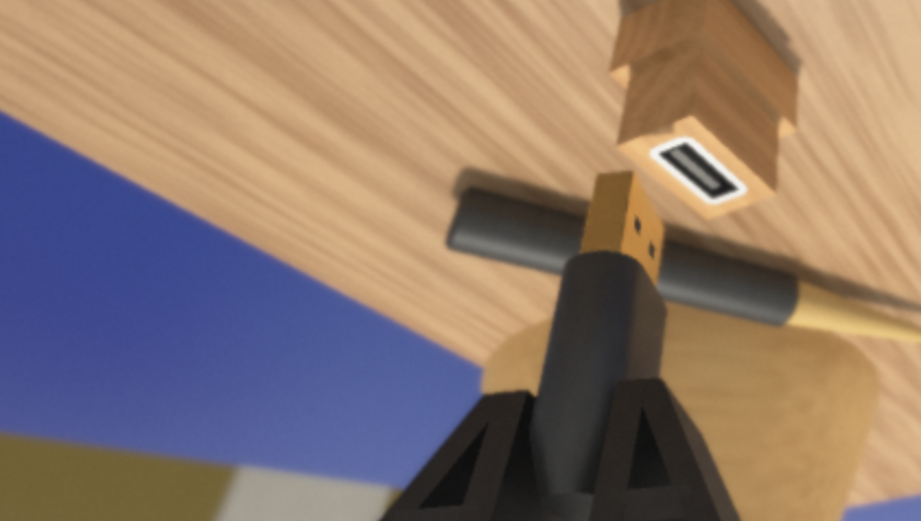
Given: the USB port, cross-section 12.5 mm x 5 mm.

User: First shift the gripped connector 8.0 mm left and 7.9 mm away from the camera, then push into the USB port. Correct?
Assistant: No. That move goes the wrong way. Roll the gripped connector 22° counterclockwise, as seen from its back end. Shift the gripped connector 8.0 mm right and 7.9 mm away from the camera. Then slide it straight in.
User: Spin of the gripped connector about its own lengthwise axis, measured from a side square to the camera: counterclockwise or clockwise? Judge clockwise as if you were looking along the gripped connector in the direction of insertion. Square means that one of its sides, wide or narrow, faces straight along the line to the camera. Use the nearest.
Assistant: counterclockwise
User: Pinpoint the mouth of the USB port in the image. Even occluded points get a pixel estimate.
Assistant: x=700, y=171
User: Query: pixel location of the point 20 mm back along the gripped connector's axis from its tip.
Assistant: x=607, y=351
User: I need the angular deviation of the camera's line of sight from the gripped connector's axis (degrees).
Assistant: 54
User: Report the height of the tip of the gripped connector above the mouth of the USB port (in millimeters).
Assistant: 12.0
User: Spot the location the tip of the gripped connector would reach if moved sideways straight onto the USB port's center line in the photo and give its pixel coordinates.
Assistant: x=692, y=243
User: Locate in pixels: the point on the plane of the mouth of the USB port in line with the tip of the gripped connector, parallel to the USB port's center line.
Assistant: x=644, y=126
